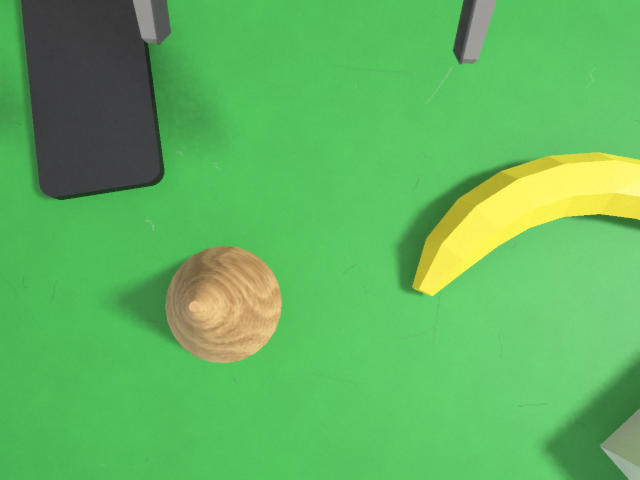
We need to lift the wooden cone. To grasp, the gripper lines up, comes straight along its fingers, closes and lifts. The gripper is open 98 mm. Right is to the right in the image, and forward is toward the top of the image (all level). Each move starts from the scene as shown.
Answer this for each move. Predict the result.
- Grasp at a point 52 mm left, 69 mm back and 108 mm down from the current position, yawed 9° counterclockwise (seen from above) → It slips out of the fingers as they lift.
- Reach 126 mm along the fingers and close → A finger hits the wooden cone on the way in.
